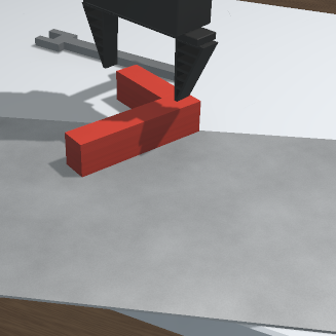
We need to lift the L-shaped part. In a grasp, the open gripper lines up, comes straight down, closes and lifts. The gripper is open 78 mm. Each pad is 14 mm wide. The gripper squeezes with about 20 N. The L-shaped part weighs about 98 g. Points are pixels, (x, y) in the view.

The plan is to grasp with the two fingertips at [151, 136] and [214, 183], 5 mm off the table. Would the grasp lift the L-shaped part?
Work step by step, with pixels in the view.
Way in: a finger hits the L-shaped part at [159, 108].
Answer: No.
